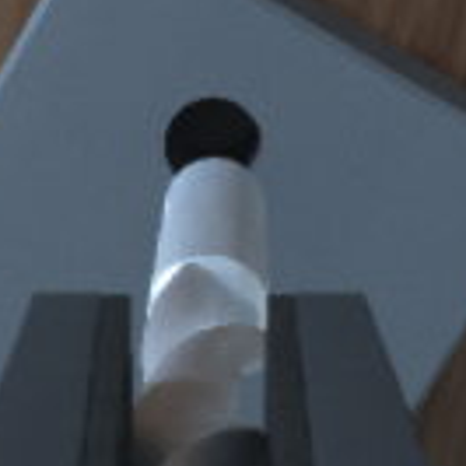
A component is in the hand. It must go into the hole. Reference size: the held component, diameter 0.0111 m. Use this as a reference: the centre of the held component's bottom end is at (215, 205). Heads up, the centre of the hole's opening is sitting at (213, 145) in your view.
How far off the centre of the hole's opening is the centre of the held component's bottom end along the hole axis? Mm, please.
Can't tell exactly from nearly end-on: about 7 to 35 mm. A look from the side would help.

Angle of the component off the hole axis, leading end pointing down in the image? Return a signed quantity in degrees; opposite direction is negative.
1

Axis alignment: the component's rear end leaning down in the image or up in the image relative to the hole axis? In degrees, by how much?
1° up

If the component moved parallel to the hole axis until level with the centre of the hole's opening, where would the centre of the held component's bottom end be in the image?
(214, 150)

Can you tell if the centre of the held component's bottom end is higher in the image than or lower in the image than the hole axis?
Lower

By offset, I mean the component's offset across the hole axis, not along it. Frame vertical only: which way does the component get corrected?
Toward the top

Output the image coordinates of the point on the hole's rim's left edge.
(163, 145)

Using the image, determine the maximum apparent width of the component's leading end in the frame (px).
79

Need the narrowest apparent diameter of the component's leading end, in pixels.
77

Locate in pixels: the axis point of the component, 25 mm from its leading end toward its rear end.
(212, 255)

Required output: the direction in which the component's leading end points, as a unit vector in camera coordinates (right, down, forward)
[0.02, -0.21, 0.98]

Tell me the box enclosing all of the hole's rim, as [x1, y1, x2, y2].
[164, 97, 261, 192]

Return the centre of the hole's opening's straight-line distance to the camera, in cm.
27.2 cm
